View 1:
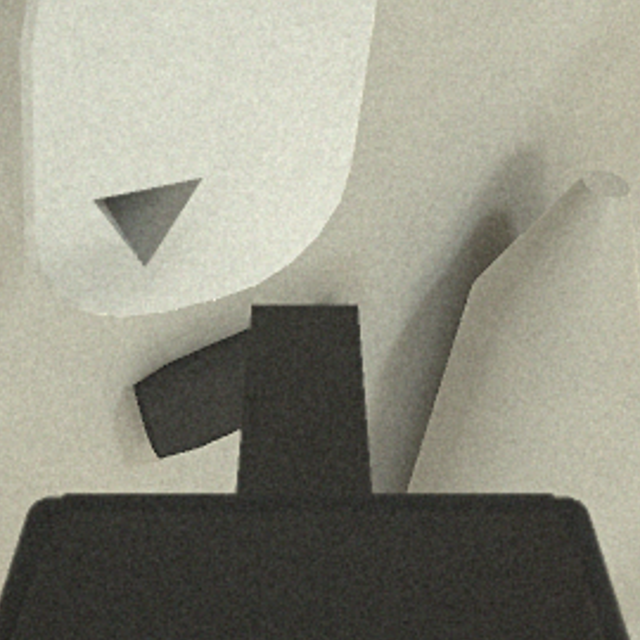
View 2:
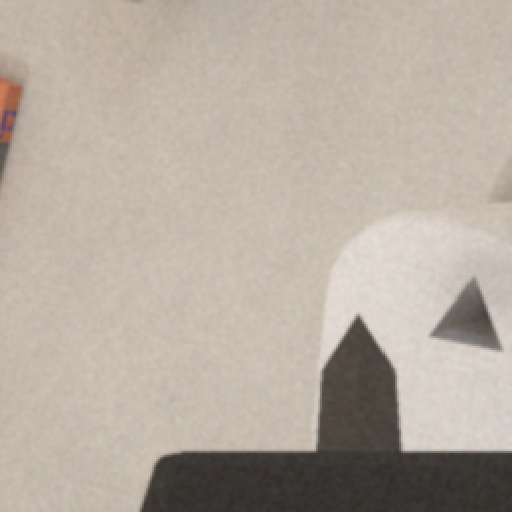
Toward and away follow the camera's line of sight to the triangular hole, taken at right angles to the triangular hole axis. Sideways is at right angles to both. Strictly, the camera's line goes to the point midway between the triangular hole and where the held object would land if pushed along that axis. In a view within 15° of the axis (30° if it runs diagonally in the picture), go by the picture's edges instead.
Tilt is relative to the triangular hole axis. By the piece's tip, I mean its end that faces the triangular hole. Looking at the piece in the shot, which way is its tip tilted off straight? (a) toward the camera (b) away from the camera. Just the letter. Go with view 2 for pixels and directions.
b
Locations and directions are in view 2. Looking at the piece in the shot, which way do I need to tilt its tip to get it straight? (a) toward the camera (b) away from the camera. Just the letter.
a
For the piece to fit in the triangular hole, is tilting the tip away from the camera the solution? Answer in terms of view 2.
No
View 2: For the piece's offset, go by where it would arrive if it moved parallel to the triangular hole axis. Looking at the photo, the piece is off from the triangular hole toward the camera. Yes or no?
No
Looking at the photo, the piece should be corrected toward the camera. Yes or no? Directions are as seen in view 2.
Yes
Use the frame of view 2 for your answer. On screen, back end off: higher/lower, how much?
Lower, 27°
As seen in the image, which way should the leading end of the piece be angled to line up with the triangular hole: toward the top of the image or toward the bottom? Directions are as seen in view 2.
bottom
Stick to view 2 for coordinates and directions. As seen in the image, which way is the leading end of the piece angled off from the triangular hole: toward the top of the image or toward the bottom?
top
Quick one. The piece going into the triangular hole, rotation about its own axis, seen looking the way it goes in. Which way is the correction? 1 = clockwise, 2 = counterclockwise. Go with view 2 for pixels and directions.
1
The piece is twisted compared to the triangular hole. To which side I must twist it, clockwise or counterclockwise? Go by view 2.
Clockwise
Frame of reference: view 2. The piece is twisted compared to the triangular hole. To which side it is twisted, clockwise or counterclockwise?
Counterclockwise
